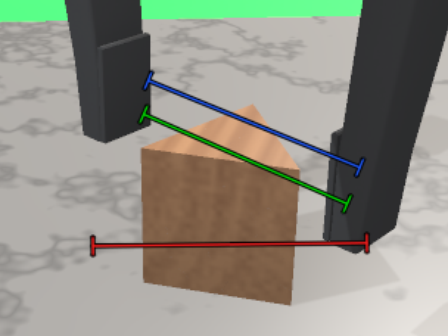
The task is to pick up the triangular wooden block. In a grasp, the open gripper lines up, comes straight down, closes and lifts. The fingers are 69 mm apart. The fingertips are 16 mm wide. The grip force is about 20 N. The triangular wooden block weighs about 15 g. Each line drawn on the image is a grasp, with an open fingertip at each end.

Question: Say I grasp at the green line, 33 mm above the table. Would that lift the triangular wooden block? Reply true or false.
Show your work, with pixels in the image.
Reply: Open fingertips: (143, 114) and (347, 203)
Way in: clear.
The fingers overlap it by 5 mm from their tips.
Width at the pads: 33 mm
Once gripped, the pads press on it head-on.
Weight: about 15 g
Center of mass: (229, 206), 4 mm horizontally from the middle of where it's gripped
The pads can hold that.
Answer: true
